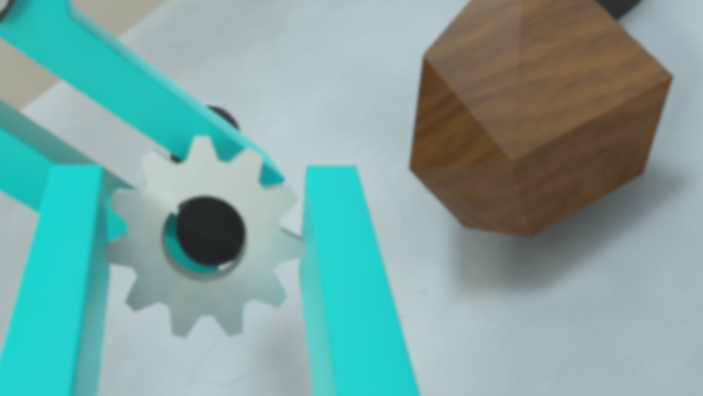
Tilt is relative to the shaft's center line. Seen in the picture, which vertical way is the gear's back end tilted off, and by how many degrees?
Up, 7°
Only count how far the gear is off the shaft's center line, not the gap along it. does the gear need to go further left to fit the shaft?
no
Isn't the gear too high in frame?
Yes
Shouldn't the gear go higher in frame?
No
